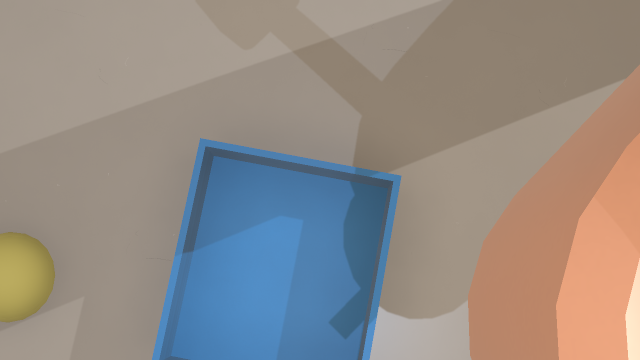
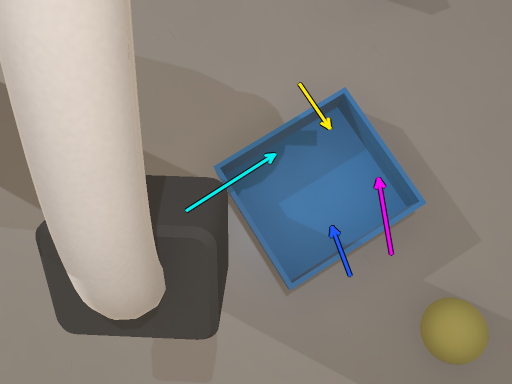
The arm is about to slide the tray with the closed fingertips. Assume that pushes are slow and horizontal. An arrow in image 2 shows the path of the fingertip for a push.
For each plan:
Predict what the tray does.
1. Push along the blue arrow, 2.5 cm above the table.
It slides along with almost no turn.
